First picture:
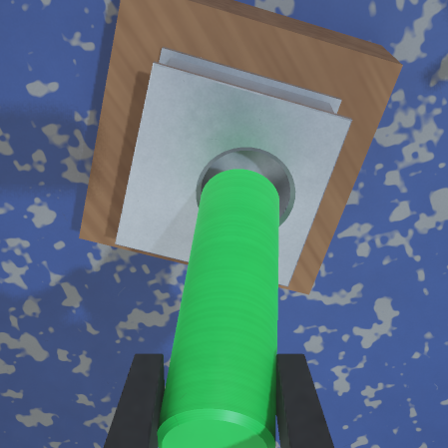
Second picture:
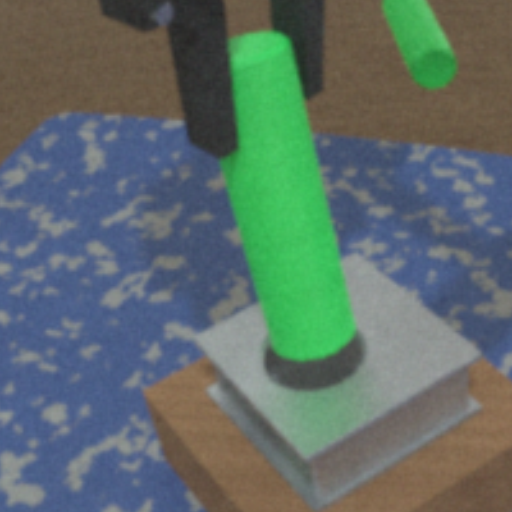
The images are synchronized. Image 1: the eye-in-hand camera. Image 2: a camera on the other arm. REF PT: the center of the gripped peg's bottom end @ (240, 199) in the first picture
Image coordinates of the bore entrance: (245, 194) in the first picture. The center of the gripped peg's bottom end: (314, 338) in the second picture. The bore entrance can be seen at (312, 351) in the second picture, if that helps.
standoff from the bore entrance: 4 mm
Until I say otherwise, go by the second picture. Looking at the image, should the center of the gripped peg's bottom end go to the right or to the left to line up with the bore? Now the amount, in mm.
1 mm left
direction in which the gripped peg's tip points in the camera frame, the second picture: [0.16, 0.80, 0.58]
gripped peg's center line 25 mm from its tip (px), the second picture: (294, 262)
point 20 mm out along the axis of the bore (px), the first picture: (246, 222)
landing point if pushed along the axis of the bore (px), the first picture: (240, 194)
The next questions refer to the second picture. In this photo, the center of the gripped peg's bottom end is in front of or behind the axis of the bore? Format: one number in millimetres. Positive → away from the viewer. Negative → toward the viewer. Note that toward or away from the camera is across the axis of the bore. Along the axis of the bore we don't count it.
1
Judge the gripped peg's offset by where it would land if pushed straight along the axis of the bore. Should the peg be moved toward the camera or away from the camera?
toward the camera
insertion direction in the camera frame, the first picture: [0.01, -0.49, 0.87]
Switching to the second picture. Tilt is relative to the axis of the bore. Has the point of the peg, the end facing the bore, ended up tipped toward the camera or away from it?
Toward the camera
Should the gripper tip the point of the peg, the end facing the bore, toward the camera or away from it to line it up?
Away from it
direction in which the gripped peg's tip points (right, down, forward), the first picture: [0.06, -0.65, 0.76]
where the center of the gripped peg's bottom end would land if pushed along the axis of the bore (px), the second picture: (316, 348)
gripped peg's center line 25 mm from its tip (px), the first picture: (235, 251)
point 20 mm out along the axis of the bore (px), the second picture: (304, 299)
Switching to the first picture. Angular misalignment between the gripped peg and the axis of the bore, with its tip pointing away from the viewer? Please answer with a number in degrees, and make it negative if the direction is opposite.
-11
